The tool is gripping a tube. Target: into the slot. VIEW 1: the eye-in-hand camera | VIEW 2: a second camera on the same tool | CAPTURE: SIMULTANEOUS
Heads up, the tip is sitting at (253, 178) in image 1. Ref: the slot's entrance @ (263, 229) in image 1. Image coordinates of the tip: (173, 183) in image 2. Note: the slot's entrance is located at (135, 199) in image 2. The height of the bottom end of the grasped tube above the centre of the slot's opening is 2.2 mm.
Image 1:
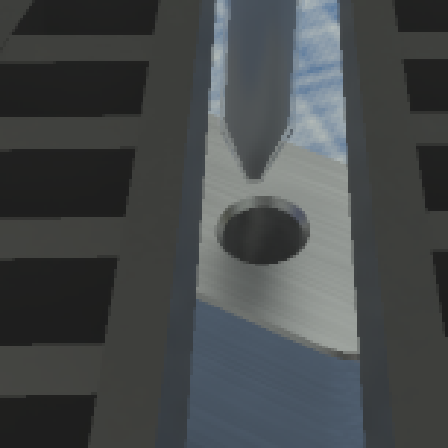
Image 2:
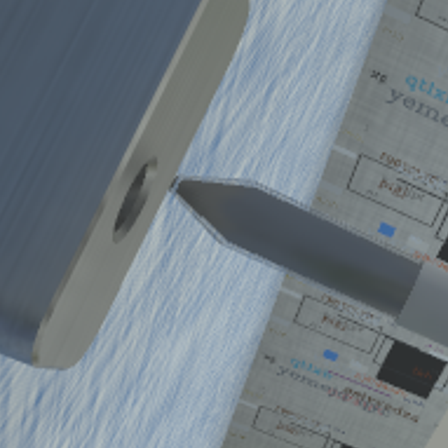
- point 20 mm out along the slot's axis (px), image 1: (266, 97)
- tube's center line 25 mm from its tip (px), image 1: (262, 13)
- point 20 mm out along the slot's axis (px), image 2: (289, 265)
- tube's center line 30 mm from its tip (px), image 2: (387, 281)
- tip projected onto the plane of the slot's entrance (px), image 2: (157, 175)
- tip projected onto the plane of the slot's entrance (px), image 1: (253, 192)

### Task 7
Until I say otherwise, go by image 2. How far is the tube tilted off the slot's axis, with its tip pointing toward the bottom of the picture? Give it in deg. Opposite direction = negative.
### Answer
-1

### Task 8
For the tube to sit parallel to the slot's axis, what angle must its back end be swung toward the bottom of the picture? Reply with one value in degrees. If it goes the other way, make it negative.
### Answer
-1

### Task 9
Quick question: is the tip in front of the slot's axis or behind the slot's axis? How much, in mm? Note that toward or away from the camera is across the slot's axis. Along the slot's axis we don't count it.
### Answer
behind, 6 mm

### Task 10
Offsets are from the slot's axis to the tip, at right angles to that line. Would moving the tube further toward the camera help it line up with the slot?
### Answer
Yes
